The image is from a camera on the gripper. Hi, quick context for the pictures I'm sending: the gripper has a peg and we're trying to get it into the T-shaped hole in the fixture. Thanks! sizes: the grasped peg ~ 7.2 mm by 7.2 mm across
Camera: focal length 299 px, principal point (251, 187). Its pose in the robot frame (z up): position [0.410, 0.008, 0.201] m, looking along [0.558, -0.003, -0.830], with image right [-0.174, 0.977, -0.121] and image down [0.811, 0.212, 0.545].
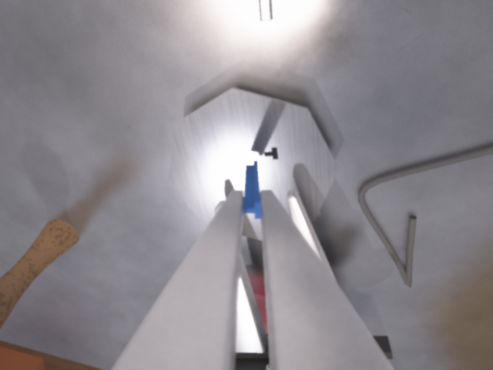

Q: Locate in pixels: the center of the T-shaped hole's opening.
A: (270, 153)

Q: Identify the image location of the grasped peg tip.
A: (251, 166)

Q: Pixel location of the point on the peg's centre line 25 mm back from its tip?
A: (251, 181)

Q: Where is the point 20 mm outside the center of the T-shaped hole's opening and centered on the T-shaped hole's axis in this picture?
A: (268, 170)

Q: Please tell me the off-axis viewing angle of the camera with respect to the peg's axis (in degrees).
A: 17°

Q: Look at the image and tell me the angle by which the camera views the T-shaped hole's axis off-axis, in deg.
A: 27°

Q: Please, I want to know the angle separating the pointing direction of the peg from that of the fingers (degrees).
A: 0°

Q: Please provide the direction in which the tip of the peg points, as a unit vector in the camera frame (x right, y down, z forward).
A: [0.00, -0.36, 0.93]

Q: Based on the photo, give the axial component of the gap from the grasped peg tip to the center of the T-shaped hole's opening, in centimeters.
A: 0.9 cm

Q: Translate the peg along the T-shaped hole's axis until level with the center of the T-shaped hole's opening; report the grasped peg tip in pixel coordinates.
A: (253, 159)

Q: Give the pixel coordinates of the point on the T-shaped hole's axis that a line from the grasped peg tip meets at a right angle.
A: (269, 161)

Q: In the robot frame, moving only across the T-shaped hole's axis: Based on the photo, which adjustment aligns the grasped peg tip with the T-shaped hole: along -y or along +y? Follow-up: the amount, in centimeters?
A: +y, 1.0 cm

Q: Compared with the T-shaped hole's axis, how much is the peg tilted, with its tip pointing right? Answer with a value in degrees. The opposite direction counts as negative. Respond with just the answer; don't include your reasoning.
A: -5

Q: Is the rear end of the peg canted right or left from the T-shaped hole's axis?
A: Right

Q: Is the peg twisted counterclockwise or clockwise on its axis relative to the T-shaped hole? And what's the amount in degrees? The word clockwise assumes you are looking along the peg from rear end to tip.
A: Clockwise, 9°

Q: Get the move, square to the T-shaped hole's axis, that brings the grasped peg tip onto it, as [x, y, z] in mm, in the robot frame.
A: [-6.0, 9.7, 0.0]

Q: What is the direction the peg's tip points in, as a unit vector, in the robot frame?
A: [0.22, -0.08, -0.97]

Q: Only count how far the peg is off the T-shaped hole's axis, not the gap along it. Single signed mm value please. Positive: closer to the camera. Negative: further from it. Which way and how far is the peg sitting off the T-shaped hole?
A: -6

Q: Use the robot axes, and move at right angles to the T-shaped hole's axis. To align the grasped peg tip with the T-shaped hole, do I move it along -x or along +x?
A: -x

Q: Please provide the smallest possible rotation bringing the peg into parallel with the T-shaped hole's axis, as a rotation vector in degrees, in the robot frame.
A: [5, 13, 0]

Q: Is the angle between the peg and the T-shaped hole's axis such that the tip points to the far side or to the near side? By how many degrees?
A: Far side, 13°

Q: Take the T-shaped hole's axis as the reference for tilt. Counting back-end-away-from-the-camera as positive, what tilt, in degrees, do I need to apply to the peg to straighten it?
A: 13 degrees
